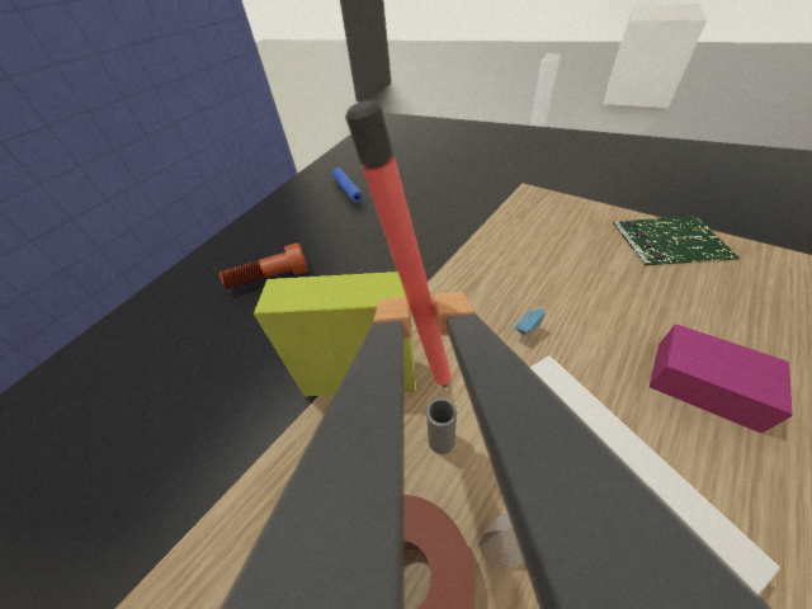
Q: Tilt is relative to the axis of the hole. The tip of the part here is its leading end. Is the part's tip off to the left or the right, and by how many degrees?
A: The right, 9°
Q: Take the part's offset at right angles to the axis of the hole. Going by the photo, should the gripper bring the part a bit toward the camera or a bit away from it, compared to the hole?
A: A bit toward the camera, 2.3 mm.
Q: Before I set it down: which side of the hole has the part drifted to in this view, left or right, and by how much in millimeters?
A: Right, 1.9 millimeters
